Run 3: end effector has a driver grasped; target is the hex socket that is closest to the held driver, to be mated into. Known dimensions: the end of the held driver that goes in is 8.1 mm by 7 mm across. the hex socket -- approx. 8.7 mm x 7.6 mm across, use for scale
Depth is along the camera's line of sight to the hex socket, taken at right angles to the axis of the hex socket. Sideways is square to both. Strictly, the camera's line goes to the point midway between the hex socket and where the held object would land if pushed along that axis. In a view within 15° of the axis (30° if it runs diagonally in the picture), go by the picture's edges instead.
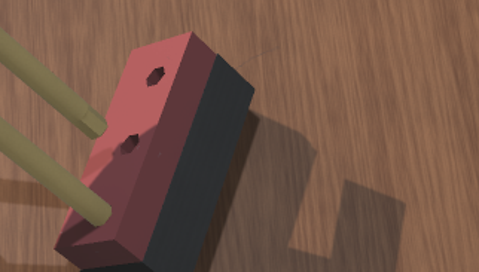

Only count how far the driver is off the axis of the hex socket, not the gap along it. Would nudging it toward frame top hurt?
No
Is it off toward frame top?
No
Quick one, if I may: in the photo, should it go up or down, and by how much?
Up, 2.8 mm
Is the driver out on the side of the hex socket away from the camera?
Yes
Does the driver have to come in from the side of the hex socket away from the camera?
Yes
